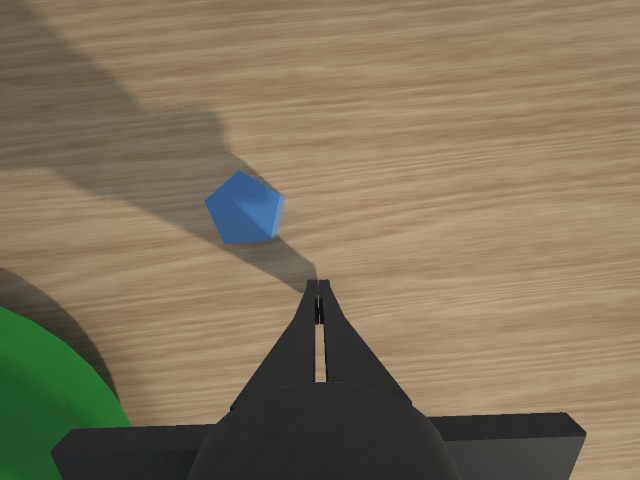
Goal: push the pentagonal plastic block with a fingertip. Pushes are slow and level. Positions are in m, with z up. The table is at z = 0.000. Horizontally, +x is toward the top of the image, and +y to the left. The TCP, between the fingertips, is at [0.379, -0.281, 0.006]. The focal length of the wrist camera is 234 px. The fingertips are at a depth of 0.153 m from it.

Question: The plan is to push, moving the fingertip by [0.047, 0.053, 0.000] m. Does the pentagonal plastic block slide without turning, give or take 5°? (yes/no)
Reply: no
